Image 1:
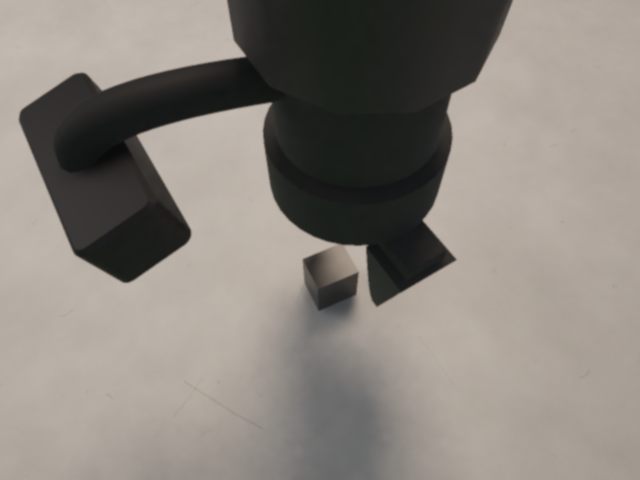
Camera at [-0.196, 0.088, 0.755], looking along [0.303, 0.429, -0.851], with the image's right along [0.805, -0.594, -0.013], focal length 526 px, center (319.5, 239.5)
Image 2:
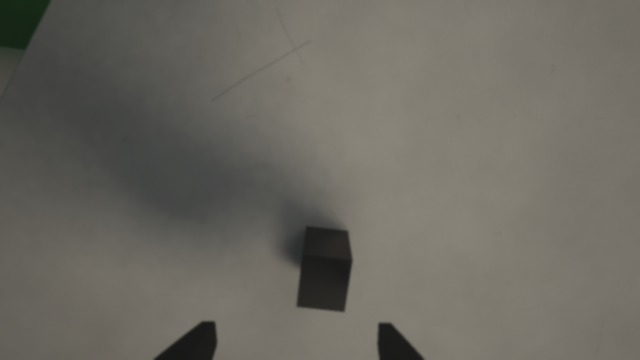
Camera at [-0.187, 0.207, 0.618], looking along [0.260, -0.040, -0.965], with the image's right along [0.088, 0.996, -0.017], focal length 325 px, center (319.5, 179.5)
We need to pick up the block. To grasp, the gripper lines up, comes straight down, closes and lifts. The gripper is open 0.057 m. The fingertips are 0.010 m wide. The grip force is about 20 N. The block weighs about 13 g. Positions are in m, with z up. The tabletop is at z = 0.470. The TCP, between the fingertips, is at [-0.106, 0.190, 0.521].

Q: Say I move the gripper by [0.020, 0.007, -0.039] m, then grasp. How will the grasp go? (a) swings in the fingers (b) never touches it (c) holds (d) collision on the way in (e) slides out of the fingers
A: b

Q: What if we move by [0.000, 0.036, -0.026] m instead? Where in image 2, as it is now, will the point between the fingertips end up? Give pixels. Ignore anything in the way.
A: [384, 283]
